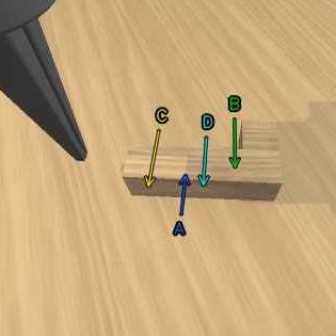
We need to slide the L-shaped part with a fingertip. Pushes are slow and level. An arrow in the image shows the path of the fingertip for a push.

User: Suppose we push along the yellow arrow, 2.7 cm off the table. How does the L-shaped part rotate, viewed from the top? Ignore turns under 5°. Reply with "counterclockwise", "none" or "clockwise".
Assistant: counterclockwise
